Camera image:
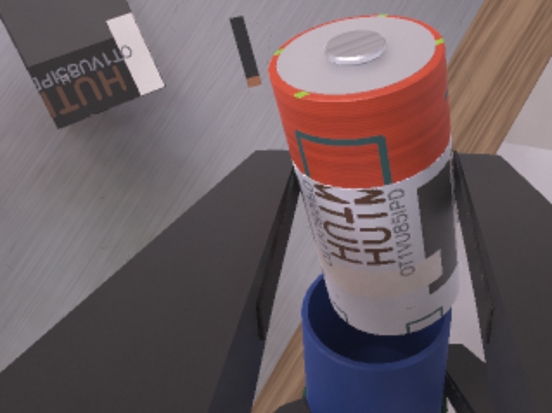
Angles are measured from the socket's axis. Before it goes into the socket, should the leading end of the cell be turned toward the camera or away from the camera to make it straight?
toward

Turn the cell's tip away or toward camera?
toward

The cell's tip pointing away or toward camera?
away

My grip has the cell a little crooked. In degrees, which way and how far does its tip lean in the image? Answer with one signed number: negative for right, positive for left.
-8°

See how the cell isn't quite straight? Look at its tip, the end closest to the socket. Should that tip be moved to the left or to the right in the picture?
Left

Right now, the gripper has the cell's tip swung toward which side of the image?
Right

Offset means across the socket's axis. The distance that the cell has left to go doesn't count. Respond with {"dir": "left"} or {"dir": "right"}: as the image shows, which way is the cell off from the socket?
{"dir": "right"}

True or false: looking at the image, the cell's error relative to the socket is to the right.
True

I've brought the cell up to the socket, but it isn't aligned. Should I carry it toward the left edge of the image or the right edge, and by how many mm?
The left edge, 3.4 mm

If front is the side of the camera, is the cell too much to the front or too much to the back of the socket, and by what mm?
Too much to the front, 1.4 mm.

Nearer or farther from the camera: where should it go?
farther
